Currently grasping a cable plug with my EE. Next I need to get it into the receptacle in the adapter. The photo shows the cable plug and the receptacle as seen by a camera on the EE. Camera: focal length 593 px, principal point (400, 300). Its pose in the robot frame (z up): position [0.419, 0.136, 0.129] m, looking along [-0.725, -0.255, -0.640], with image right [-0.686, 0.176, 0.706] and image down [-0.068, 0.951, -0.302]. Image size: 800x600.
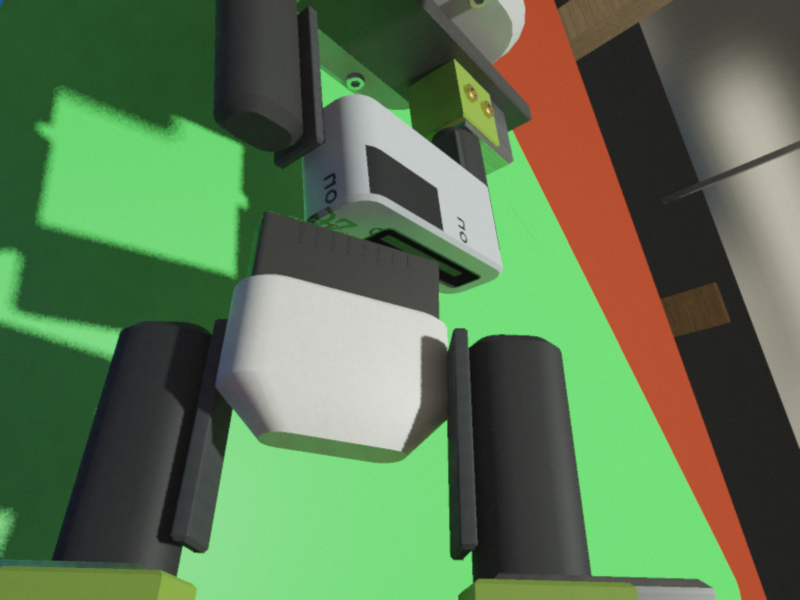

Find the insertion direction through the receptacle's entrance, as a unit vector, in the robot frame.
[-0.14, -0.99, -0.04]
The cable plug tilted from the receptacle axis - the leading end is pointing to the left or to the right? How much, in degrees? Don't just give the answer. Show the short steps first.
Leading end at (350, 247)
30 mm back along its center line: (335, 438)
If it were straight, that would be at (366, 445)
The difference has a component of 26.7 px to the left
At about 7.68 px/mm, that's 26.7 / 7.68 = 3.5 mm
Its rear end leans asin(3.5 / 30) = 7° that way, so its leading end points to the right
=> 7° right
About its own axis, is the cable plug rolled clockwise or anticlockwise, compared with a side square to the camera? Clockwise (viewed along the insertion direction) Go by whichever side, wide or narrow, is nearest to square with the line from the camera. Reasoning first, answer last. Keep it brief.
Across its leading end, its midline runs from (259, 220) to (431, 271)
Square to the camera, that would run from (256, 239) to (441, 255)
So it's rolled about 19° clockwise
=> clockwise
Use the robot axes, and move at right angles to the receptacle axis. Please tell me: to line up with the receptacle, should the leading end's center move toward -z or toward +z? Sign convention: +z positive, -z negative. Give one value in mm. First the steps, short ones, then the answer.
Move to the right ≈ 12.0 mm, along [-0.68, 0.07, 0.73]
Move away from the viewer ≈ 14.9 mm, along [-0.72, 0.13, -0.68]
z: 12.0 × 0.73 + 14.9 × -0.68 = -1.4 mm
=> -1.4
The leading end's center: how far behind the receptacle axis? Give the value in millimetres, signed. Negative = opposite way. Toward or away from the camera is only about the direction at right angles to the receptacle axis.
-14.9
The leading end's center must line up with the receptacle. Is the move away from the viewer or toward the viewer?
away
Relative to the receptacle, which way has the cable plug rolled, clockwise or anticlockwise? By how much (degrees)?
26° anticlockwise
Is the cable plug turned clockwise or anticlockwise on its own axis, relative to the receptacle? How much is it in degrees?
26° anticlockwise
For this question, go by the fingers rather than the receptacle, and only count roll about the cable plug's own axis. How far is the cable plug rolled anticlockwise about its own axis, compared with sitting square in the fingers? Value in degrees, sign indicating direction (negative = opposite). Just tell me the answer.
-23
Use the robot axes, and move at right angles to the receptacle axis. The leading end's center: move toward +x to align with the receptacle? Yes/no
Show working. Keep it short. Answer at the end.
Move to the right ≈ 12.0 mm, along [-0.68, 0.07, 0.73]
Move away from the viewer ≈ 14.9 mm, along [-0.72, 0.13, -0.68]
x: 12.0 × -0.68 + 14.9 × -0.72 = -18.9 mm
=> no
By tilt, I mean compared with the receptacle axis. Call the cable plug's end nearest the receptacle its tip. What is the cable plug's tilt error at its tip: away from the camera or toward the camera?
The tip is off by 9° away from the camera.
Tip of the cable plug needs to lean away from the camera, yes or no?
No
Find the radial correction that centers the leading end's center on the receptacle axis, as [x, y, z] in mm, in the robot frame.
[-18.9, 2.8, -1.4]
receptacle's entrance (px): (425, 261)
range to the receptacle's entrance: 10.6 cm
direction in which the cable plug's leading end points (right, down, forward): [0.02, -0.85, 0.52]
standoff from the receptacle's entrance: 3.4 mm
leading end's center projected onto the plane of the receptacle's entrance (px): (348, 227)
